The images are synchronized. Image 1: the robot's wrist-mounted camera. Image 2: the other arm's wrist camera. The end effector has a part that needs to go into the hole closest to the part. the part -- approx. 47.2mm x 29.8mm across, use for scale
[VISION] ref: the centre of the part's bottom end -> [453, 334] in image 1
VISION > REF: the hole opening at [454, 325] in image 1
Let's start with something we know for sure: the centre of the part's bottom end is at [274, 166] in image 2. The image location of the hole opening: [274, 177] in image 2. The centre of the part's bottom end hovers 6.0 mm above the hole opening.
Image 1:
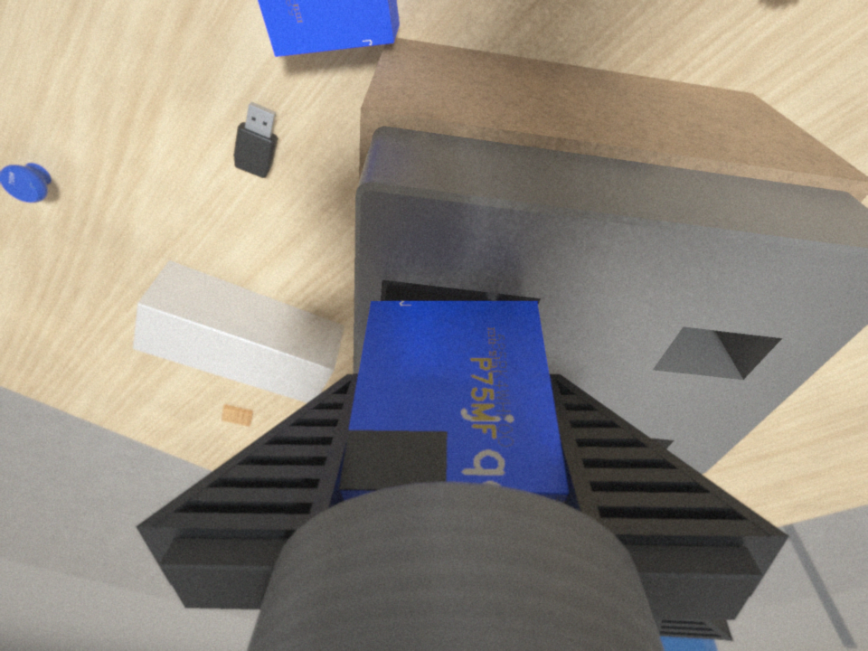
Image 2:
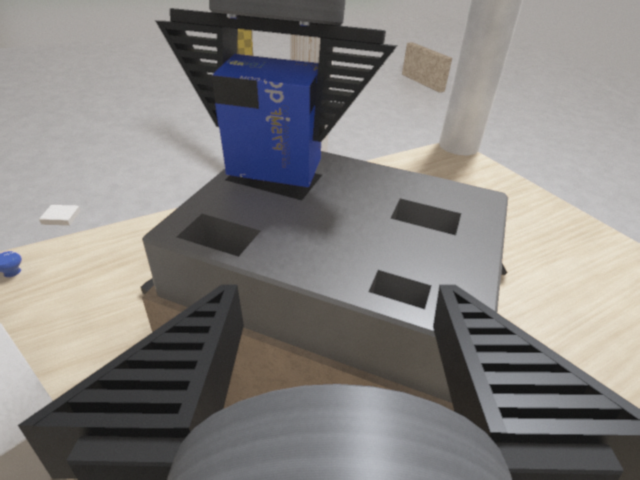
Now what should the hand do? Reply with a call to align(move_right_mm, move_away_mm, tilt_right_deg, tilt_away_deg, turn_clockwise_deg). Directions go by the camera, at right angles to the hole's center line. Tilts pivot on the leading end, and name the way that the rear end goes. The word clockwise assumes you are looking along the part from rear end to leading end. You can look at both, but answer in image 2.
align(-0.4, -1.8, 2, 4, 9)
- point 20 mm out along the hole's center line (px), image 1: [454, 373]
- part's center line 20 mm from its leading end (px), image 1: [453, 389]
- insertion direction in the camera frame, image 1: [0.03, -0.70, 0.72]
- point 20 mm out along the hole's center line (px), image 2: [273, 145]
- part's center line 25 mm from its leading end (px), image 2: [272, 126]
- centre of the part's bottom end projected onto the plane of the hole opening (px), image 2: [275, 175]
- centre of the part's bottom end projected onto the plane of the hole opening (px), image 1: [453, 321]
